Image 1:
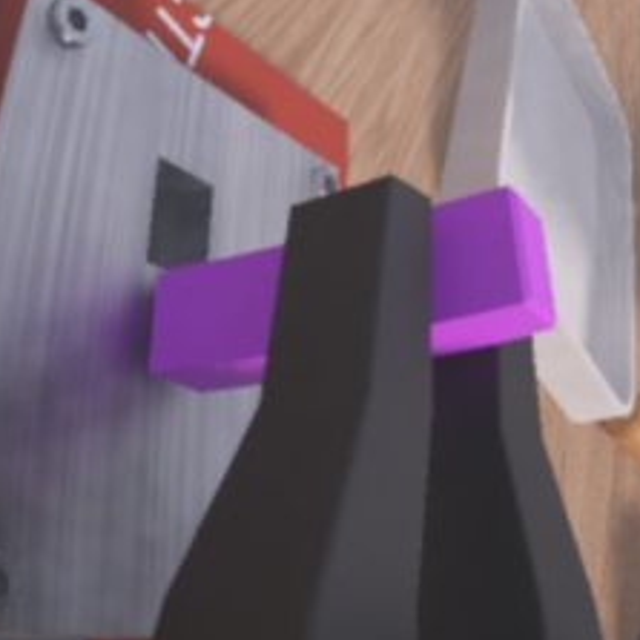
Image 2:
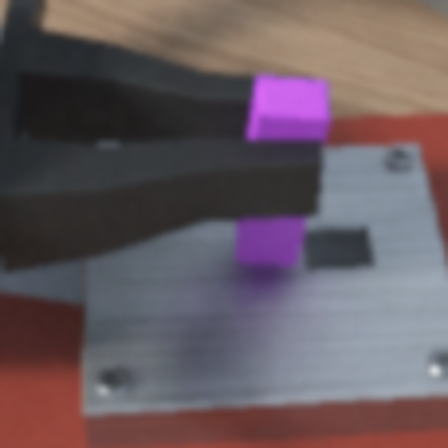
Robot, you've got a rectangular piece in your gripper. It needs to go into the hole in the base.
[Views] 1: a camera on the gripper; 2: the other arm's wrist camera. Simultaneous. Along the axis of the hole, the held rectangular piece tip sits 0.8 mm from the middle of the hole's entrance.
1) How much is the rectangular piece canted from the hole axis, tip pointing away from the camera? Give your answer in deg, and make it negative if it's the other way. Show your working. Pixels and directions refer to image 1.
Tip at [174, 334]
30 mm back along its center line: [414, 287]
If it were straight, that would be at [406, 302]
The difference has a component of 13.0 px away from the camera
At about 4.86 px/mm, that's 13.0 / 4.86 = 2.7 mm
Its rear end leans asin(2.7 / 30) = 5° that way, so its tip points towards the camera
=> -5
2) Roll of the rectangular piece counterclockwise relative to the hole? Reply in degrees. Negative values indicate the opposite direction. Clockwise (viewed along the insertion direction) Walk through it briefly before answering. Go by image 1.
Across its tip, its midline runs from [171, 378] to [177, 291]
Matched to the hole, that would run from [173, 379] to [175, 290]
So it's rolled about 4° clockwise
=> -4
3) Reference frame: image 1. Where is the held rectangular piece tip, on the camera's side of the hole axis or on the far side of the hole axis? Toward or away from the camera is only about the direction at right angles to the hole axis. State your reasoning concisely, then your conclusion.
Image 1: tip at [174, 334], hole at [181, 222]
Image 2: tip at [265, 247], hole at [337, 248]
Let g be the gap along the axis, d the offset away from image 1's camera, and s the offset downward in image 1
s ≈ 13.0 mm
In image 1 it looks -4.0 mm out along the axis: 0.75 g + 0.66 d - 0.05 s = -4.0
In image 2 it looks -1.6 mm out along the axis: 0.65 g - 0.62 d - 0.44 s = -1.6
Solving: g = 0.7 mm, d = -5.9 mm
=> Camera's side
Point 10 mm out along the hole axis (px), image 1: [245, 208]
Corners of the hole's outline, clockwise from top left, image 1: [158, 154], [214, 186], [206, 287], [145, 262]
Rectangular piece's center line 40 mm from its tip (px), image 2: [291, 106]
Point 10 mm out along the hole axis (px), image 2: [341, 214]
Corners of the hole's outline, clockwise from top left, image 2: [300, 229], [368, 226], [376, 267], [306, 271]
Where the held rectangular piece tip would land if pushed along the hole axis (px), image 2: [265, 250]
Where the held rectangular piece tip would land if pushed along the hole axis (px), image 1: [169, 334]
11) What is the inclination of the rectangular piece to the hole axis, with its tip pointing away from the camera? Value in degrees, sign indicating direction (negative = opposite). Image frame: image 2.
3
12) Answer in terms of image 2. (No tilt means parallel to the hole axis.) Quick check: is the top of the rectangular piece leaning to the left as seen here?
No.
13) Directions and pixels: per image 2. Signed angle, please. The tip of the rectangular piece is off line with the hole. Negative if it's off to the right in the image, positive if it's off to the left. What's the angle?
5°
